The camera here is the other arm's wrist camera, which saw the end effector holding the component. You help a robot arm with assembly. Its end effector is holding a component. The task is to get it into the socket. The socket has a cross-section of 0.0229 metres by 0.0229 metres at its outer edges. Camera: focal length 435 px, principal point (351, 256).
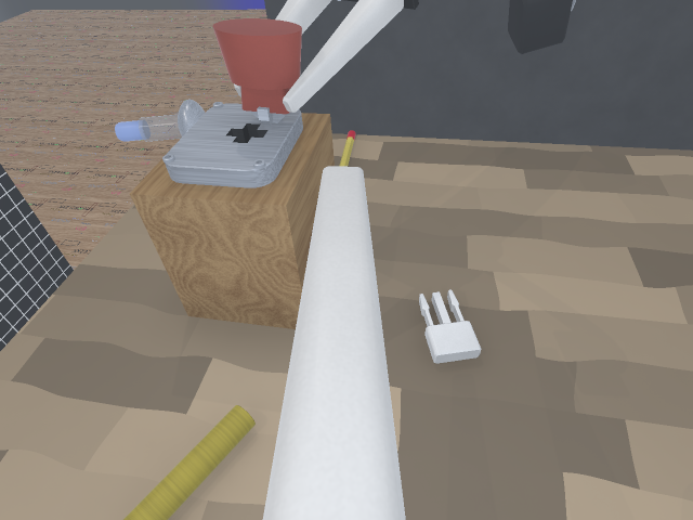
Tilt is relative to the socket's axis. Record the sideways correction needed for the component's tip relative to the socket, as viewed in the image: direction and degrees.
Right, 2°
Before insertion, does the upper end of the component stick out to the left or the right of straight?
right
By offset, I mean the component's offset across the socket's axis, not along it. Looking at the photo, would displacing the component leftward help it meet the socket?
Yes
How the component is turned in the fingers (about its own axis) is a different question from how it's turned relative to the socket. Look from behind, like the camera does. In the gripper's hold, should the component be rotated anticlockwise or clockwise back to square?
It should be rotated clockwise by 24 degrees.
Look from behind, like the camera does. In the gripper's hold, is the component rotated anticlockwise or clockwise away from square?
It's rotated anticlockwise by 24 degrees.
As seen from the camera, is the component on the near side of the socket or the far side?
far
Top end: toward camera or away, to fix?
away
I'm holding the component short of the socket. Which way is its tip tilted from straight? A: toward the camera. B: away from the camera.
B
